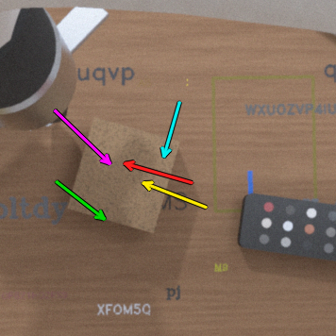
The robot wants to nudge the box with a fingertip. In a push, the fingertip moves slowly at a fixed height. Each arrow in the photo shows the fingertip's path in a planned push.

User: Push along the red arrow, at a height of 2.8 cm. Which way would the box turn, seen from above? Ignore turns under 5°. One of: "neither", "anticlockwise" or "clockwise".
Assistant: anticlockwise

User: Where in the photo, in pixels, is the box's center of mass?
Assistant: [125, 177]

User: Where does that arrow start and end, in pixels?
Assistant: From [191, 182] to [125, 163]
